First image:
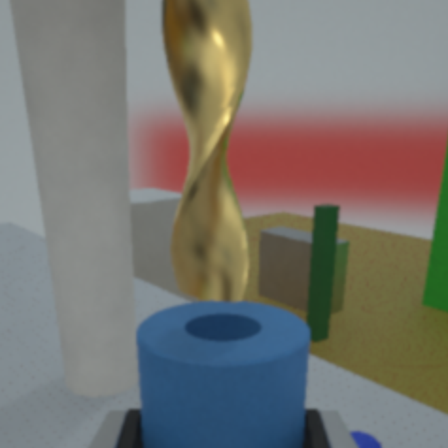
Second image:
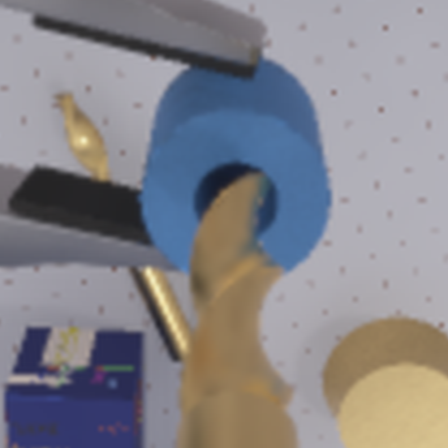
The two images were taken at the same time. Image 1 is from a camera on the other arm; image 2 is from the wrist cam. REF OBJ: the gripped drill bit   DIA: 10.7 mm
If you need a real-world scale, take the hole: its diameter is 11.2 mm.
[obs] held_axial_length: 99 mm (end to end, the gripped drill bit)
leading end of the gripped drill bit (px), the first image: (210, 293)
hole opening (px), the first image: (223, 326)
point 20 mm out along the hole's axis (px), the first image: (223, 183)
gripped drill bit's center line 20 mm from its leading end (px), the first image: (208, 142)
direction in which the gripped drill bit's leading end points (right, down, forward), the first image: [0.00, 0.92, 0.39]
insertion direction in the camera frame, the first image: [0.00, 0.92, 0.39]
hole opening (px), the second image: (236, 202)
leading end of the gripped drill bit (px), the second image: (236, 203)
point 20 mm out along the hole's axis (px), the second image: (236, 266)
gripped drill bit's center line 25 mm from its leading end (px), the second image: (236, 290)
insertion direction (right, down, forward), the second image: [-0.04, -0.49, 0.87]
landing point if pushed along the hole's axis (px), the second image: (236, 189)
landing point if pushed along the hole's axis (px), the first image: (210, 327)
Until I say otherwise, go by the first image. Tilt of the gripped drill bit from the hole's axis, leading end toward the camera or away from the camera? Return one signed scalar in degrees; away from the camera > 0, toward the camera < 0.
0
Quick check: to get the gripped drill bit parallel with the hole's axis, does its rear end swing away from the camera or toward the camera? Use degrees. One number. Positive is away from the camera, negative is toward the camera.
0
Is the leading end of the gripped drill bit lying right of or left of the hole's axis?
left
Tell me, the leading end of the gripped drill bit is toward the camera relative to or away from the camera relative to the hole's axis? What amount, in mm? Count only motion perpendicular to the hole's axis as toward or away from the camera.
0.4 mm toward
